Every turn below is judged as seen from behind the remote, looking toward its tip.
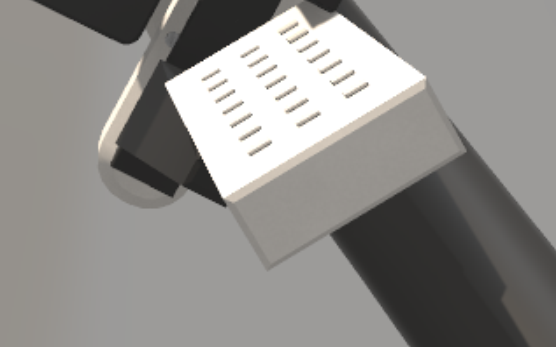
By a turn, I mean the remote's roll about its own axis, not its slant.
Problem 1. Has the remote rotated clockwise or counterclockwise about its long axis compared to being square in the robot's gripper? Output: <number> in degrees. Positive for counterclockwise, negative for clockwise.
+32

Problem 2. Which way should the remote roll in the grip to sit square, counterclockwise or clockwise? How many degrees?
Clockwise, 32°
